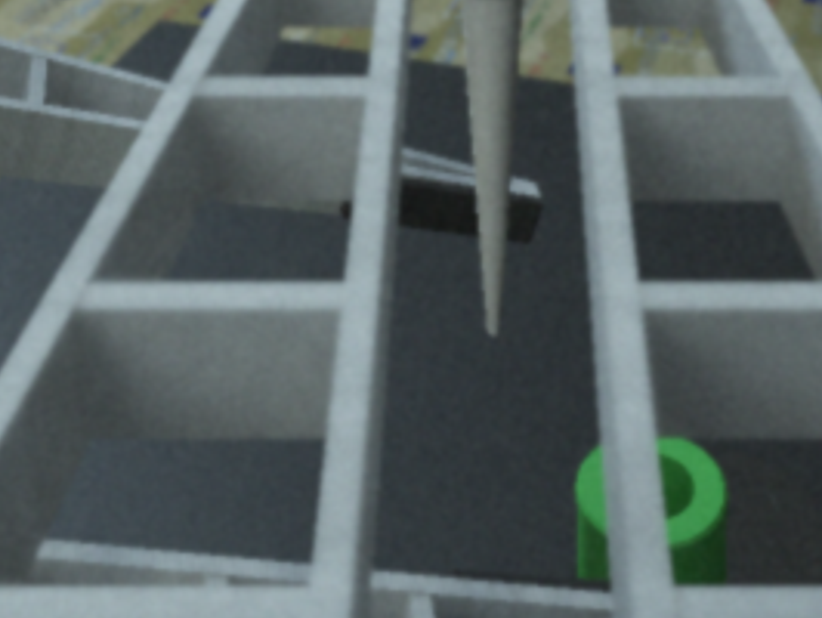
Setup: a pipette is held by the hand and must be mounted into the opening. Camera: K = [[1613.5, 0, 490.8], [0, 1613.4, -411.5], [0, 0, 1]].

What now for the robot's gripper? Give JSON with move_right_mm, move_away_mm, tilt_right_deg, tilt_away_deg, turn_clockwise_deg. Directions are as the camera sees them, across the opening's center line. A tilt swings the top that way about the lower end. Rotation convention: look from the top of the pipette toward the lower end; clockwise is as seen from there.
{"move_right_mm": 16.7, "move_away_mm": 1.2, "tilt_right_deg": -1, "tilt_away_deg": -10, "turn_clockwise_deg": 0}
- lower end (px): (494, 331)
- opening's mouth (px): (651, 485)
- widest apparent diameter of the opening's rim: 87 px
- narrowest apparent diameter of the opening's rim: 67 px
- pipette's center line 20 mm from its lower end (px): (493, 148)
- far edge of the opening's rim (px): (649, 452)
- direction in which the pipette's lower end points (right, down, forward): [0.00, 1.00, 0.08]
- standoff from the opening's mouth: 20.5 mm
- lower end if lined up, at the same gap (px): (652, 325)
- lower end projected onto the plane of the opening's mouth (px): (497, 491)
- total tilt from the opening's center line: 10 deg
